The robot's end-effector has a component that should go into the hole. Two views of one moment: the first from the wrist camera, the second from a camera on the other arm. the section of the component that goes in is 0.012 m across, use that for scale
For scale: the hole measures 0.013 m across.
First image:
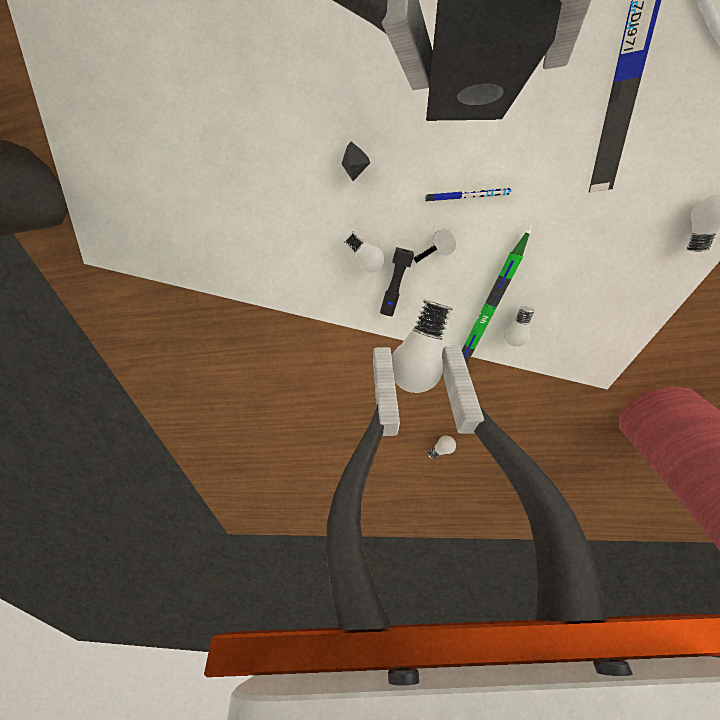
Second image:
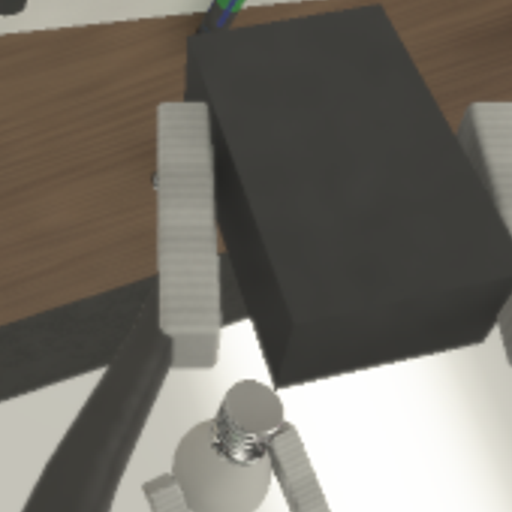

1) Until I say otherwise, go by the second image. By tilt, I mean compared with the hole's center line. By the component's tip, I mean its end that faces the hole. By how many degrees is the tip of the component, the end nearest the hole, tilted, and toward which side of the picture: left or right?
7° to the right

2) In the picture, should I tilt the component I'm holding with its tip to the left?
Yes

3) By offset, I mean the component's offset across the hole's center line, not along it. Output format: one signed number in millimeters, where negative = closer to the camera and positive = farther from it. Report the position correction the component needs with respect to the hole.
4.0

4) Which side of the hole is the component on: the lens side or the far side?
the lens side

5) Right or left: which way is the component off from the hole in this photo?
It's off to the left.

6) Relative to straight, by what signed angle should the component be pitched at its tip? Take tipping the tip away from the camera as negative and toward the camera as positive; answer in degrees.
+13°

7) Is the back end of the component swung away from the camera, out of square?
No
